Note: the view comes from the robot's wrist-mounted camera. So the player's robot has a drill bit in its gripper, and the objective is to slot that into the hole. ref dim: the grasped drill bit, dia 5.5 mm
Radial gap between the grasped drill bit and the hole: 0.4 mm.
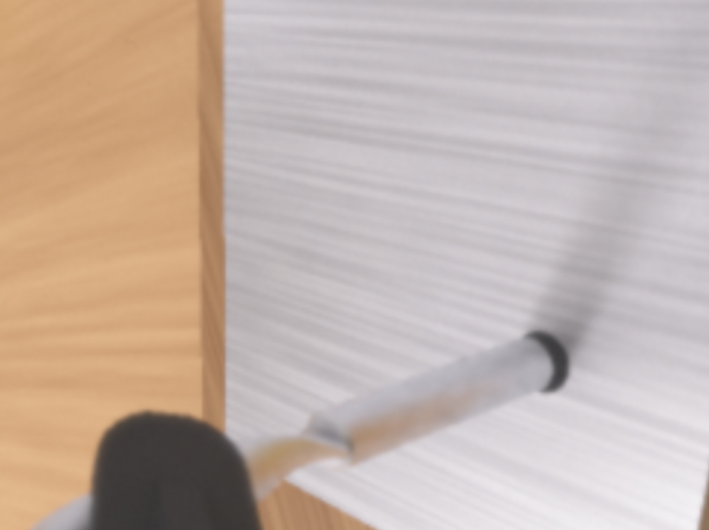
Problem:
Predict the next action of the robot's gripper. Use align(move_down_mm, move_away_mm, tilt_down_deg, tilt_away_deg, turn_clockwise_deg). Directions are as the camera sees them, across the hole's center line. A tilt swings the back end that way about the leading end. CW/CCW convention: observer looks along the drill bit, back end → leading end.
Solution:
align(0.3, -0.1, 0, 0, 0)
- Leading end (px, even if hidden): (530, 363)
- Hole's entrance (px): (541, 362)
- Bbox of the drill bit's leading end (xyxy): [511, 341, 550, 385]
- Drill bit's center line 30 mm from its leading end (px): (305, 450)
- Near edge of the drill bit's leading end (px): (548, 356)
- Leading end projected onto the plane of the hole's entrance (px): (539, 360)
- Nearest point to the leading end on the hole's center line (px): (532, 365)
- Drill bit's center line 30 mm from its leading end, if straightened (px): (304, 450)
